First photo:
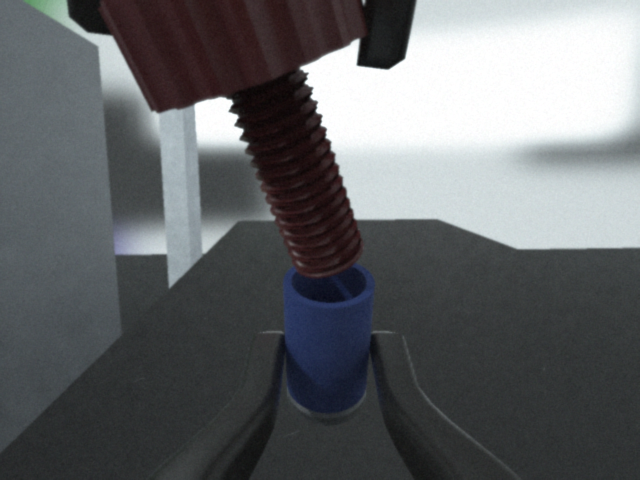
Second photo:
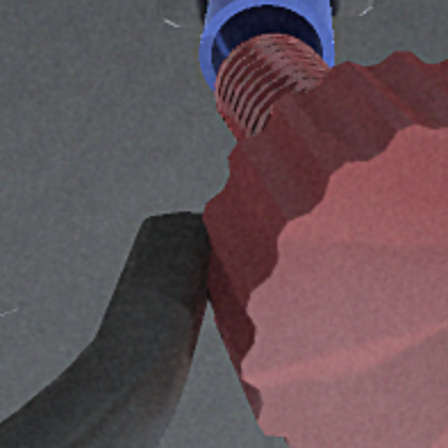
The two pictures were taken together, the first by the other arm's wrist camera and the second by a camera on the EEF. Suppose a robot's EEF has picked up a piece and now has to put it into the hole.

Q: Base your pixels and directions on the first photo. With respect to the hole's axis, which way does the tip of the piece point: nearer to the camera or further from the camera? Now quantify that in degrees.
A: further, 3.9°
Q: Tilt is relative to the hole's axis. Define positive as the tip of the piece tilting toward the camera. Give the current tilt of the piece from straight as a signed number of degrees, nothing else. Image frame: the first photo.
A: -3.9
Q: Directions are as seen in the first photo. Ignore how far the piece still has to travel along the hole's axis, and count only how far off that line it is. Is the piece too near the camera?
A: No
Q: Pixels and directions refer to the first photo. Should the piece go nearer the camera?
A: Yes
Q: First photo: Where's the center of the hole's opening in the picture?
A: x=328, y=280
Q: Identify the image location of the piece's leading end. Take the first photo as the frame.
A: x=329, y=256
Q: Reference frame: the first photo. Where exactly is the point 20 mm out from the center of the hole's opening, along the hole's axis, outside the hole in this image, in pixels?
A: x=331, y=193
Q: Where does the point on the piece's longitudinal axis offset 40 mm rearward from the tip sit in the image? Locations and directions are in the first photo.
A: x=259, y=68
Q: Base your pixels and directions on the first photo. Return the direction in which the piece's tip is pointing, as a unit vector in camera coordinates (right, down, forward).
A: [0.31, 0.83, 0.47]
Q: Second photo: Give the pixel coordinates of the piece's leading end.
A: x=267, y=83
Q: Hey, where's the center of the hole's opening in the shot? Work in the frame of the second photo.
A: x=267, y=56
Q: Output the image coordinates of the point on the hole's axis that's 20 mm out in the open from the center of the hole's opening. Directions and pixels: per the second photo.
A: x=263, y=124
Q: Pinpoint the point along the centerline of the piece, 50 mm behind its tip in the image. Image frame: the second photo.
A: x=420, y=273
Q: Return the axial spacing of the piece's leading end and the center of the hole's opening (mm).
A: 5 mm
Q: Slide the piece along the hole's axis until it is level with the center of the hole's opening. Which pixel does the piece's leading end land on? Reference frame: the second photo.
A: x=267, y=68
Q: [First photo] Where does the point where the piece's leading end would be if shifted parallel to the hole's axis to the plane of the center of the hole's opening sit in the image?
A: x=329, y=275
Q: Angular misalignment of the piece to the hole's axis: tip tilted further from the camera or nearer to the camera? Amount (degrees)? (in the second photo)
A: further, 5.4°
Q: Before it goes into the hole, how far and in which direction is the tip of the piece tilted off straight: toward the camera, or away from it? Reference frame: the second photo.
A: 5.4° away from the camera
